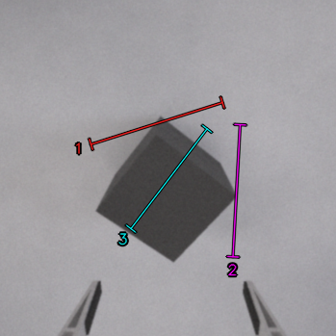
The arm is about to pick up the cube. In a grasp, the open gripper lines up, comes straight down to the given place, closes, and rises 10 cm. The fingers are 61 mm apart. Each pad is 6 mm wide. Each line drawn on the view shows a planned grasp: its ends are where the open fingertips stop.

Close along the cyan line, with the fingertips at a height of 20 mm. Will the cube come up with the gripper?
Yes.
